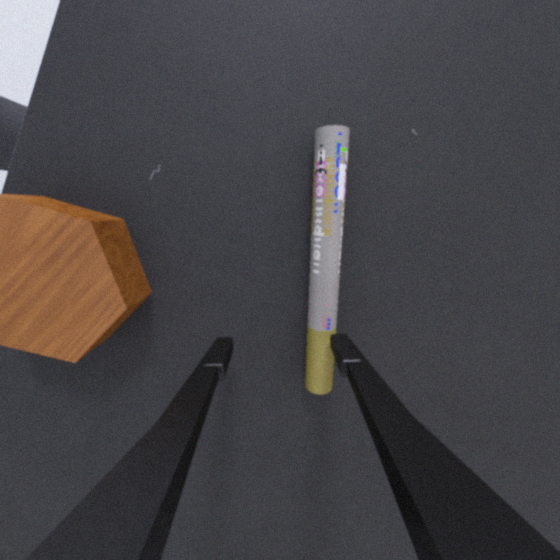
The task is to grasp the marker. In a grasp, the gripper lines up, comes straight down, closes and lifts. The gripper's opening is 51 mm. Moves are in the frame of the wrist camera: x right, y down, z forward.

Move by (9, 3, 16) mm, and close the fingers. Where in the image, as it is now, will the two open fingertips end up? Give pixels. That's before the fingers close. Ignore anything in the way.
(253, 341) and (339, 339)

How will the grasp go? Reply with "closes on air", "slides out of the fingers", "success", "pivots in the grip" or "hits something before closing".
success
